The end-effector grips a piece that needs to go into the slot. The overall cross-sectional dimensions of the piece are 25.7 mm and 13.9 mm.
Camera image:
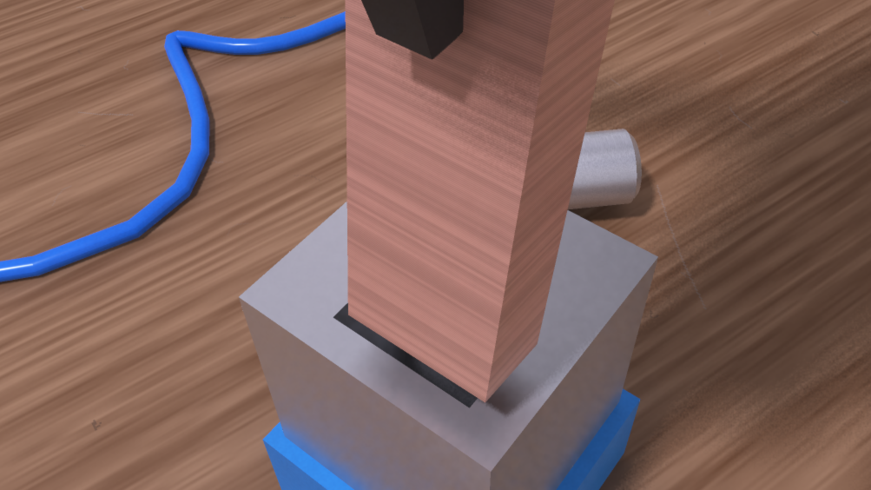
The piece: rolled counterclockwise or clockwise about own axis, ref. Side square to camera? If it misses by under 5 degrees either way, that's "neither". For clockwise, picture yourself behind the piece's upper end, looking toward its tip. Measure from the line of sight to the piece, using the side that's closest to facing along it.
Clockwise
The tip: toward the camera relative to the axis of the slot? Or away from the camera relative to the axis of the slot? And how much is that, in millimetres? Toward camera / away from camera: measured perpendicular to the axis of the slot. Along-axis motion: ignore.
Toward, 6 mm
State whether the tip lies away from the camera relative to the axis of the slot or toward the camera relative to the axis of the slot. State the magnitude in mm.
Toward, 6 mm
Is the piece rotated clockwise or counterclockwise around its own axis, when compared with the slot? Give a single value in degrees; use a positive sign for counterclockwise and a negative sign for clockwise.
1
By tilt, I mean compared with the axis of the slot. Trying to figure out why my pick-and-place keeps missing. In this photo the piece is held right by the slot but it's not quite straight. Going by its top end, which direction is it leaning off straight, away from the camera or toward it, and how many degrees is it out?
Away from the camera, 6°
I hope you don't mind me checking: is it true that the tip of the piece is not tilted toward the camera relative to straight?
No
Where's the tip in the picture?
(441, 330)
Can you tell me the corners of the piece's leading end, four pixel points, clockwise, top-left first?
(348, 316), (404, 267), (536, 345), (485, 404)
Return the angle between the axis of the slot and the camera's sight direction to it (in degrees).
35 degrees
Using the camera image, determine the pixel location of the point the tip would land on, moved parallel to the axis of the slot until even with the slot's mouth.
(442, 358)
